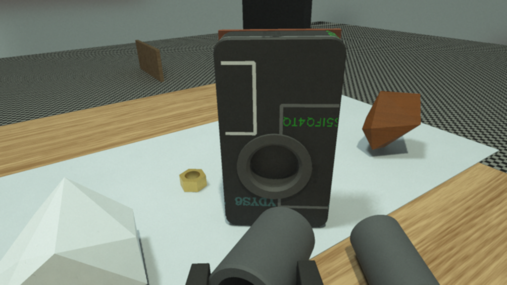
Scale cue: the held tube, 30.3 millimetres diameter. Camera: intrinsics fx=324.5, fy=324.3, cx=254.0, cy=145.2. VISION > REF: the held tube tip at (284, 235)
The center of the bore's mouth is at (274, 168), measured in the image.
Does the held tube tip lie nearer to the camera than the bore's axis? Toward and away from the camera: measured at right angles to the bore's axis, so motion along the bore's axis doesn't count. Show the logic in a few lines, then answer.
Tip at (284, 235), bore at (274, 168)
Gap along the axis ≈ 49.2 mm
Pushed straight in, it lands at (282, 179)
Its miss has a component of 10.6 px further from the camera
Scale that way ≈ 1.37 px/mm
Offset = 10.6 / 1.37 = 7.7 mm
Answer: no
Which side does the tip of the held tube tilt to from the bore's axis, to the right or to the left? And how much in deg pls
19 degrees right
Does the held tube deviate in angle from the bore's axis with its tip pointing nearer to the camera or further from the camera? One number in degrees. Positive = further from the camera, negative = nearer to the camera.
12
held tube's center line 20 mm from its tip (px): (269, 258)
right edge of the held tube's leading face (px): (315, 241)
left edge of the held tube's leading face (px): (255, 229)
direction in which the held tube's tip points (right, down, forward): [0.39, -0.26, 0.88]
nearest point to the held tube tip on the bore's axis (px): (273, 222)
